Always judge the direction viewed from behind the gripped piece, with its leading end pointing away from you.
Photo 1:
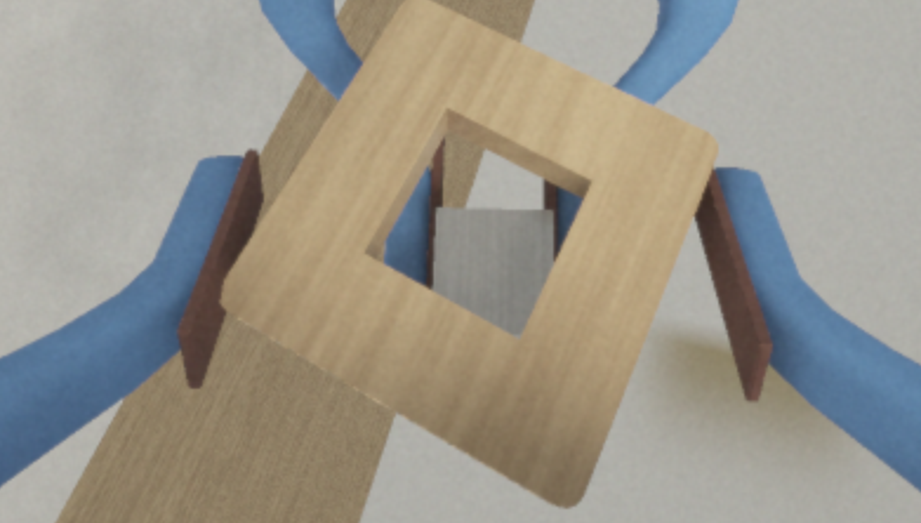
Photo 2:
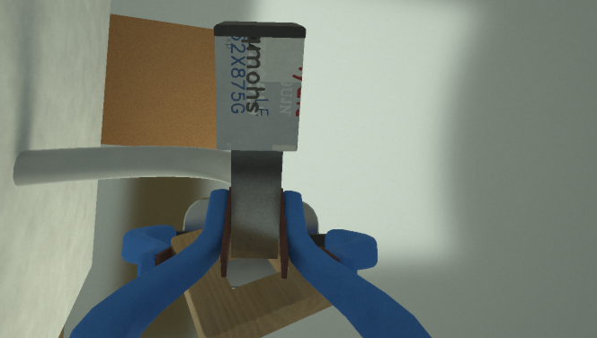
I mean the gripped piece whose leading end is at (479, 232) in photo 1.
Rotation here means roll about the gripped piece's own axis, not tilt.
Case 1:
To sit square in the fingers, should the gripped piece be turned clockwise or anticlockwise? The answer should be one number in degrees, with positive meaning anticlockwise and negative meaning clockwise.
26

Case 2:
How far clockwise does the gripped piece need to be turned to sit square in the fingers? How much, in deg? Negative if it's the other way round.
-26

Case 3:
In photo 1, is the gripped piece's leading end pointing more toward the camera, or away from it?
away
